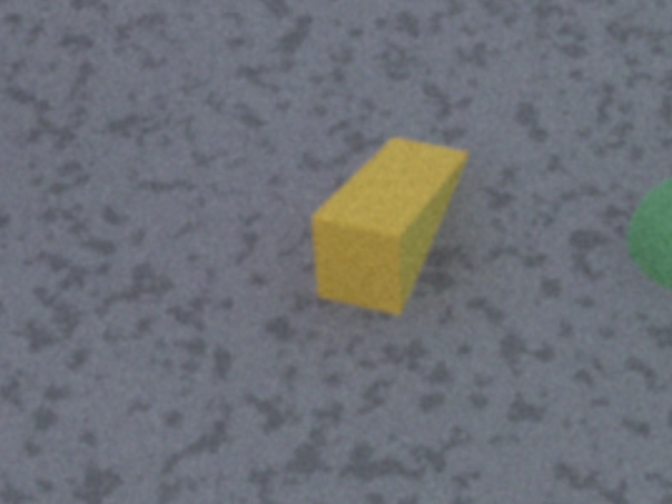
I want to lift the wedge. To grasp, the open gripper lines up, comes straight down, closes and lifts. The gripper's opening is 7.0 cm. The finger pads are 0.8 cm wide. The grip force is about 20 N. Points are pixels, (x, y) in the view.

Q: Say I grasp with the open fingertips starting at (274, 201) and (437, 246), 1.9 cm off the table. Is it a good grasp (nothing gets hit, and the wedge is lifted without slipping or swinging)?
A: Yes
